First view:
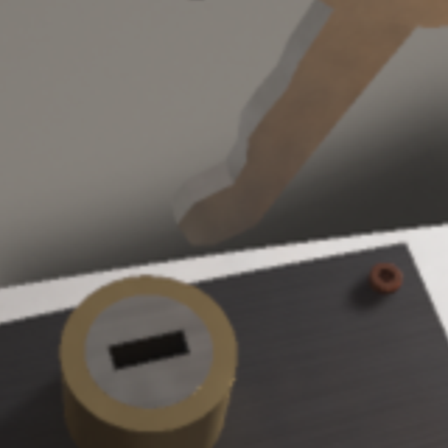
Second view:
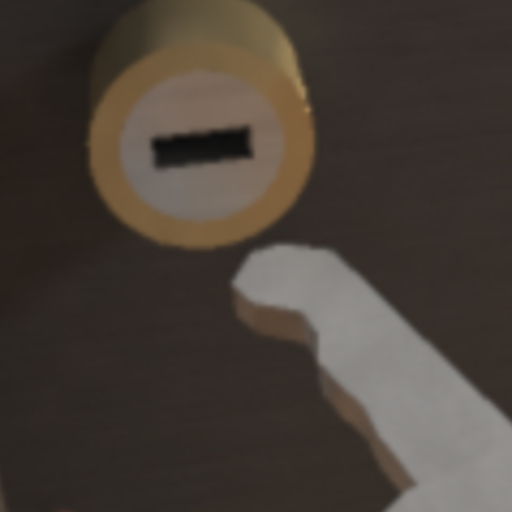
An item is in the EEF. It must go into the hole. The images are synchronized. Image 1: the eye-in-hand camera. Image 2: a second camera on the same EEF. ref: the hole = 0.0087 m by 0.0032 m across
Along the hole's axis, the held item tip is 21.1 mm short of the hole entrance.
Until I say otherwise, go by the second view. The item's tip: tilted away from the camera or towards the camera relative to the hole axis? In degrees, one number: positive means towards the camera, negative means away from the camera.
3
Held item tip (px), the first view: (199, 232)
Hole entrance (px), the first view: (149, 350)
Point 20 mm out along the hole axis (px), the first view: (159, 245)
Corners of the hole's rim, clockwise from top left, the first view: (107, 346), (183, 329), (191, 354), (114, 371)
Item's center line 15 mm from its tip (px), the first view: (274, 129)
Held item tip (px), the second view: (267, 264)
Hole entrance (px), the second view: (202, 147)
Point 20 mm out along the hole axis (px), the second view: (216, 260)
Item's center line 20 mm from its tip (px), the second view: (395, 399)
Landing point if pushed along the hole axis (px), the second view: (245, 144)
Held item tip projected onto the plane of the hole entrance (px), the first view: (182, 344)
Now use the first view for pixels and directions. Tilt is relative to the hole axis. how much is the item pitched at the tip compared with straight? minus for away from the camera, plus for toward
+5°
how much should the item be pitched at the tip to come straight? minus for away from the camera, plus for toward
-5°
